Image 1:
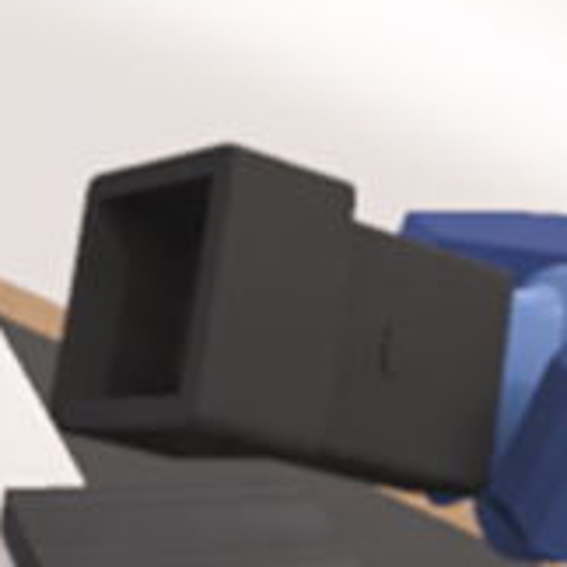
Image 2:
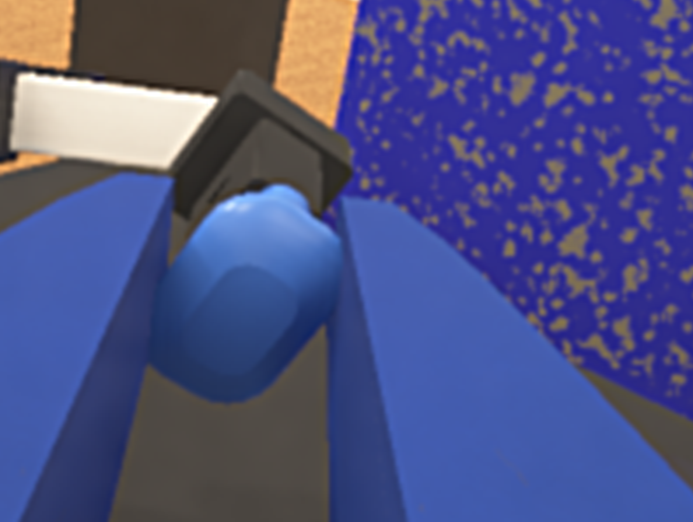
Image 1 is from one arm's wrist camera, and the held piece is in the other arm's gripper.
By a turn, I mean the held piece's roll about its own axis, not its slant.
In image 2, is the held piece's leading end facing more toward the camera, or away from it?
Away
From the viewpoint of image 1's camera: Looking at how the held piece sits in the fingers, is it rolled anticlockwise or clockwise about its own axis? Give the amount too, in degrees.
29° anticlockwise
